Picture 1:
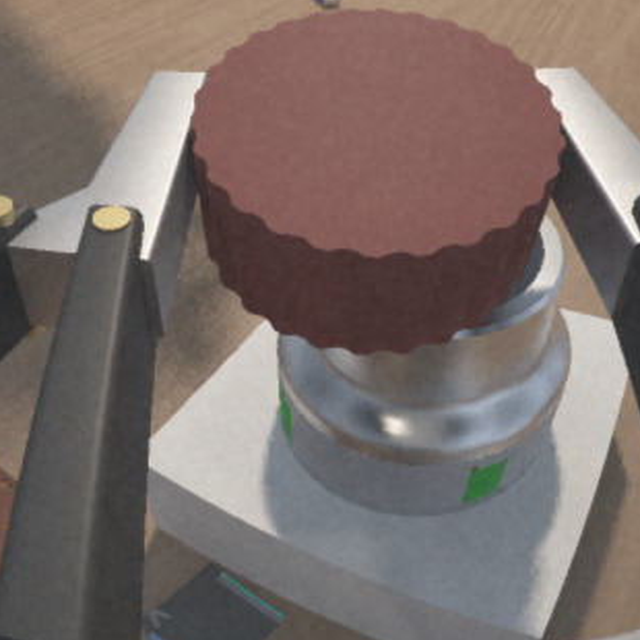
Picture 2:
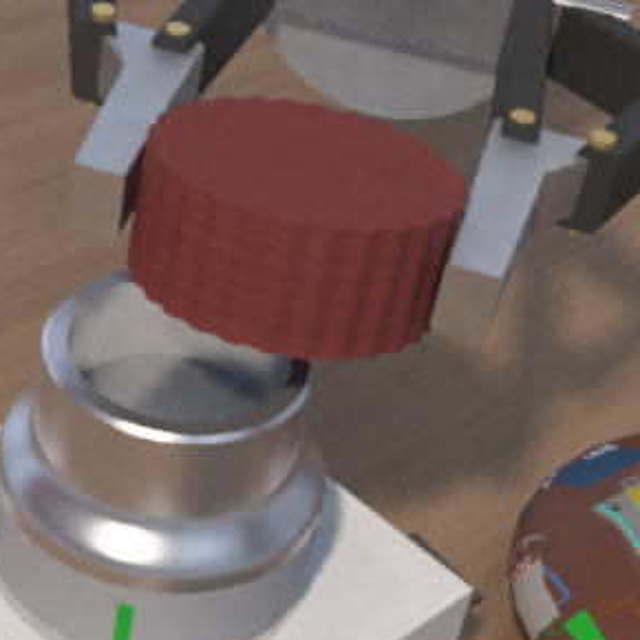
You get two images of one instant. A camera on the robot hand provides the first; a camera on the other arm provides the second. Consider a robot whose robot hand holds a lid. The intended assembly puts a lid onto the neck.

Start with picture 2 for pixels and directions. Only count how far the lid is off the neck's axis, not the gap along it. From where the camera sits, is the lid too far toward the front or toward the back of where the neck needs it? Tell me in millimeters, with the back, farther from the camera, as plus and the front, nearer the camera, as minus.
+6 mm

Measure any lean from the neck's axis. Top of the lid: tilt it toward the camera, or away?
Toward

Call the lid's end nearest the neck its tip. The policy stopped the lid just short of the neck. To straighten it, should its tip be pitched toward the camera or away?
Its tip should be pitched away from the camera.

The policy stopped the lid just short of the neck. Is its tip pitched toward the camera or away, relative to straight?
Its tip is pitched toward the camera.

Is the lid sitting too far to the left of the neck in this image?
No

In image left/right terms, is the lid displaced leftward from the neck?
No
